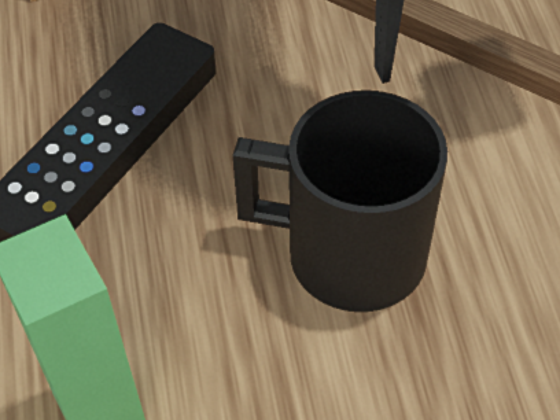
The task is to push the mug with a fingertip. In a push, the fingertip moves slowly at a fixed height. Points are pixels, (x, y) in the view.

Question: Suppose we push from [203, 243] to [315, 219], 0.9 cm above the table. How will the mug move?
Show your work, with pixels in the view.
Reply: In the view, it goes mostly right.
The center of mass is at [350, 210]. Projected to the push's height, it's at [348, 241].
The push's line passes above the center of mass.
Pushing right, above the center of mass, turns it clockwise.
Answer: It slides, and turns clockwise by about 25° (seen from above).
